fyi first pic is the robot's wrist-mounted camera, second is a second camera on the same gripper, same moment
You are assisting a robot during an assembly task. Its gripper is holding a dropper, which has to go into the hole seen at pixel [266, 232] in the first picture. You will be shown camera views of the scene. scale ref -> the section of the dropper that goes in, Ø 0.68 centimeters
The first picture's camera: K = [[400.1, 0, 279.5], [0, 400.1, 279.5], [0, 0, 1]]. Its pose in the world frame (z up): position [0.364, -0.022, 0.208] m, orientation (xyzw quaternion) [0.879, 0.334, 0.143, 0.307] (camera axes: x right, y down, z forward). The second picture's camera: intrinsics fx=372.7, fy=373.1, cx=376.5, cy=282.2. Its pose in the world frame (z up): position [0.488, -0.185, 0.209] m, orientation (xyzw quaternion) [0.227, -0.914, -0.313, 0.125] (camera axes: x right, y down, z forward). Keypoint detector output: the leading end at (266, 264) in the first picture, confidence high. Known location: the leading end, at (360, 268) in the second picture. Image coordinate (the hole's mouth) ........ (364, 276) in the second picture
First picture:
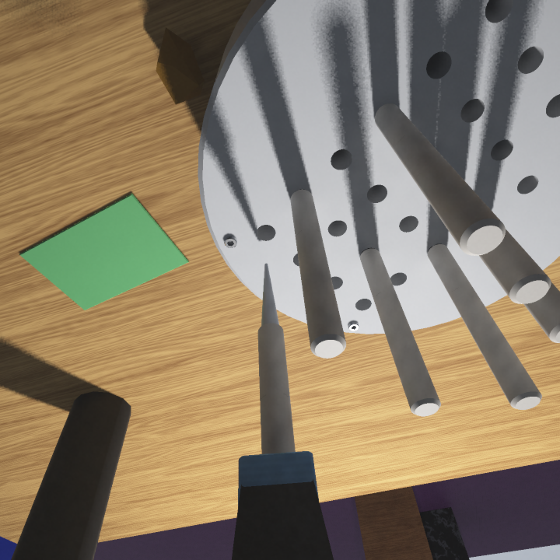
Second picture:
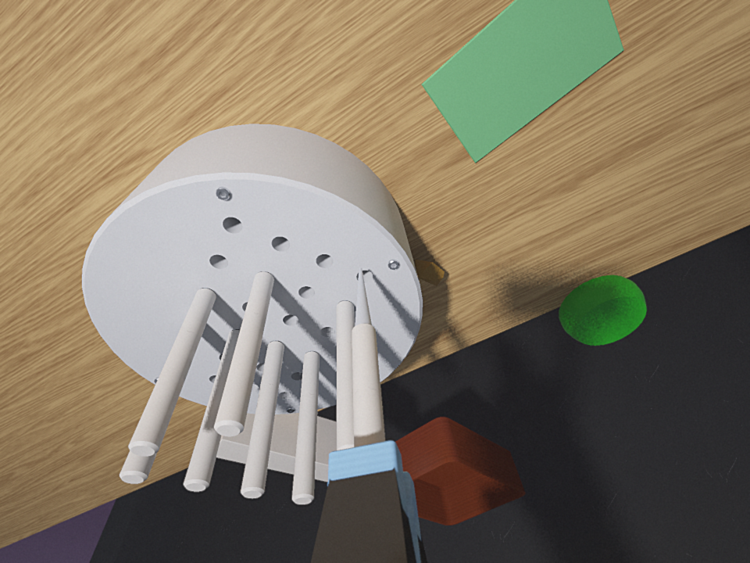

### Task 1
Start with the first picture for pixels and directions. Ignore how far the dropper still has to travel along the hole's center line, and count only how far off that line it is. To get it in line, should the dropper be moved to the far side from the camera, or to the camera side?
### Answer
To the camera side, 11 mm.
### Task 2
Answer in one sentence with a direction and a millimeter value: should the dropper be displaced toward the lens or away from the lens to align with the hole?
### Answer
It should be displaced 11 mm toward the lens.
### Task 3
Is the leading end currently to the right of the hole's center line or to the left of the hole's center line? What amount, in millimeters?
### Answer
0 mm
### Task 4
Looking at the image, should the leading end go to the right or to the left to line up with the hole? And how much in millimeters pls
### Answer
0 mm
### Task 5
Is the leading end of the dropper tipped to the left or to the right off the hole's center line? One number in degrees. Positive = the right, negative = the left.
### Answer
-1
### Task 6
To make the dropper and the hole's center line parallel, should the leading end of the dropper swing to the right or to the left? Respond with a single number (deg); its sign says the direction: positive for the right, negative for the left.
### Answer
1
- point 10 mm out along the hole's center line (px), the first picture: (266, 246)
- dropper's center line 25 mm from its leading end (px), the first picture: (268, 304)
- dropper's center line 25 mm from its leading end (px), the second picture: (362, 306)
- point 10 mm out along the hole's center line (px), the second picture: (365, 289)
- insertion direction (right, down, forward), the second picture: [-0.09, -0.63, 0.77]
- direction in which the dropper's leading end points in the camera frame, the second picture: [-0.07, -0.63, 0.77]
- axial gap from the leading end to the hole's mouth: 8 mm
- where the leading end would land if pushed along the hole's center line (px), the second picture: (359, 259)
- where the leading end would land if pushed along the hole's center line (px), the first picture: (265, 254)
